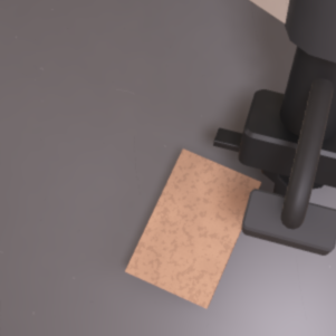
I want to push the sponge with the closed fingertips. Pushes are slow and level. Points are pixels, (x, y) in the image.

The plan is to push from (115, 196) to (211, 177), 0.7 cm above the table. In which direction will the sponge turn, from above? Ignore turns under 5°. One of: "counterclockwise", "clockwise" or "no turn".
clockwise
